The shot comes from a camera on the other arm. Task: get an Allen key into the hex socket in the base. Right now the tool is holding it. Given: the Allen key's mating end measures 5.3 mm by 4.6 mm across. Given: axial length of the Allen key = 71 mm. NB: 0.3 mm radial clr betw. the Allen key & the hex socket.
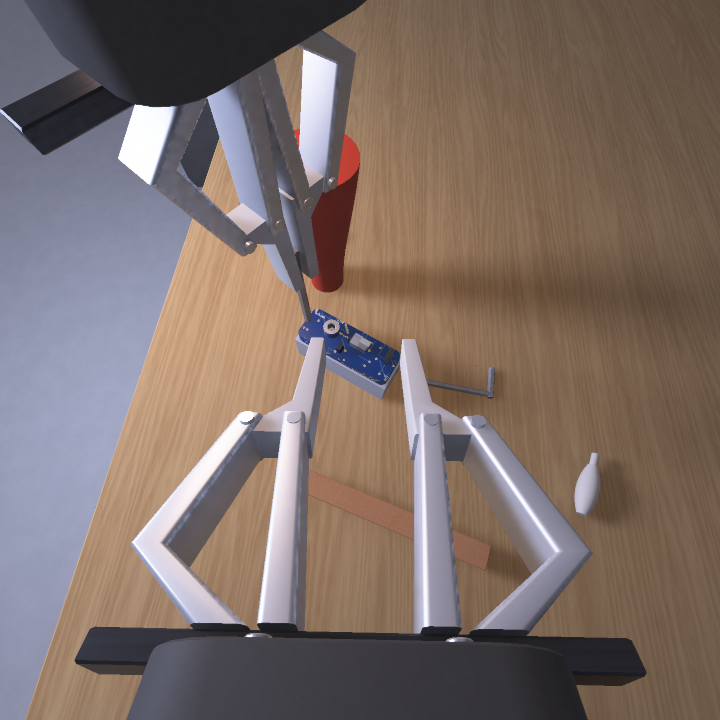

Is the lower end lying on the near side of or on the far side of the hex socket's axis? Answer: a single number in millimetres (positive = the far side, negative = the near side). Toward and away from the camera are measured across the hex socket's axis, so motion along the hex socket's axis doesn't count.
-7

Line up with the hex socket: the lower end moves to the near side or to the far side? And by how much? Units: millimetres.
7 mm to the far side

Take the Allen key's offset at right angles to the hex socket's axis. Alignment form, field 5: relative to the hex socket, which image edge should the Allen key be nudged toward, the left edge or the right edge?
Right edge

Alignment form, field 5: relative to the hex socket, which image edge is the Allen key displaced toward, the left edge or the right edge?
Left edge

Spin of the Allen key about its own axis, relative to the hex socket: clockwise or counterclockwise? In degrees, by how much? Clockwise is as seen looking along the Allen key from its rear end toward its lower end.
Unclear from this view: probably between 25° clockwise and 12° counterclockwise. A closer look or another angle would help.

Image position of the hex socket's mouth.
(331, 326)

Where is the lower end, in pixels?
(308, 319)

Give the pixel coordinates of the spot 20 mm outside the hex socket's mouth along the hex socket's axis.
(330, 313)

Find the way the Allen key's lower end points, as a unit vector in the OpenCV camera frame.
[-0.02, 0.37, 0.93]

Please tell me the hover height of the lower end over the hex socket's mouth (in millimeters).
28

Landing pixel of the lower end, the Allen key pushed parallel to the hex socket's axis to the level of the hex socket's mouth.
(312, 337)

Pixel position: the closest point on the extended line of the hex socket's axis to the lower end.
(329, 307)
